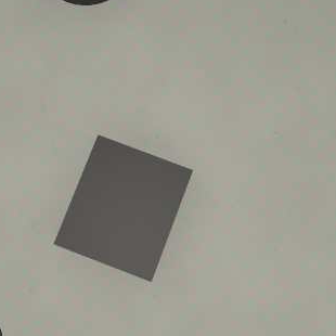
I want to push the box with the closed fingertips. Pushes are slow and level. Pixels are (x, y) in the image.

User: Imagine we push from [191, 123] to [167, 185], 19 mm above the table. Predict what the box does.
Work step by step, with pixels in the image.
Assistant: In the image, it goes mostly down.
The center of mass is at [124, 208].
The push's line passes right of the center of mass.
Pushing down, right of the center of mass, turns it clockwise.
Answer: It slides, and turns clockwise by about 5° (seen from above).
